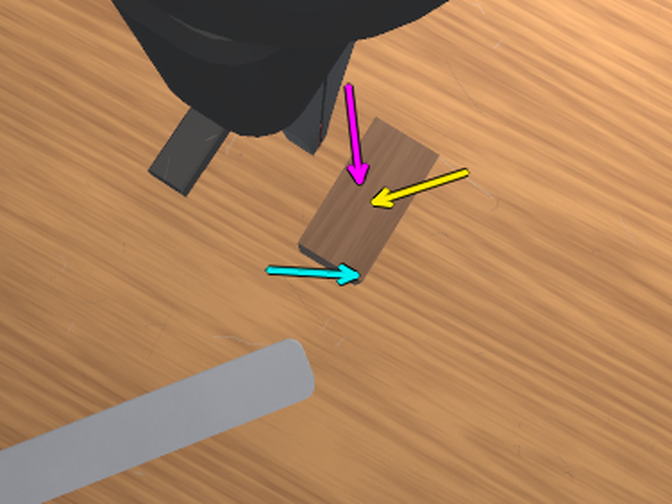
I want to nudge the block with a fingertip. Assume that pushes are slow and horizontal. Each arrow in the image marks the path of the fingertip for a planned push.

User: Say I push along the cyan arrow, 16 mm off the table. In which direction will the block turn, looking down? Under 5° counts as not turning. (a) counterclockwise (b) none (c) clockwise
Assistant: a

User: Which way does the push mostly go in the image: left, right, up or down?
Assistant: right

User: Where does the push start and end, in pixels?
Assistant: From [269, 270] to [355, 275]
